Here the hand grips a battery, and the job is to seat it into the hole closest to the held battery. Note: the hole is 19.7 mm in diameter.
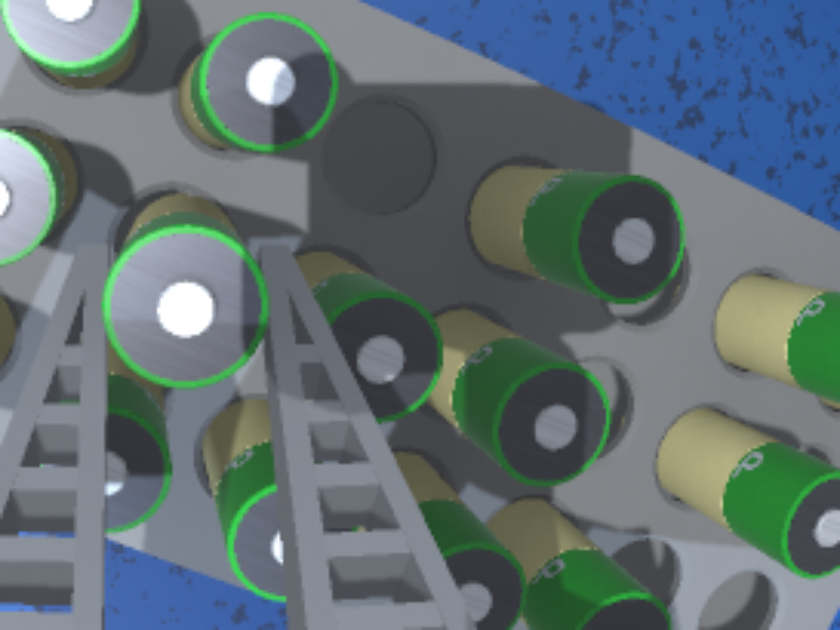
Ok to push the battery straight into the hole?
Not yet. Swing the battery's tail end 3° to the right, pivoting on its tip. Shift the battery 0.2 cm to the left. Then slide it straight in.
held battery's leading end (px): [182, 248]
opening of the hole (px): [172, 247]
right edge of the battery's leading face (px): [236, 247]
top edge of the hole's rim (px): [172, 189]
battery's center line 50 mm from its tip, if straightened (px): [203, 289]
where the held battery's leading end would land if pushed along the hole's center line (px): [181, 247]
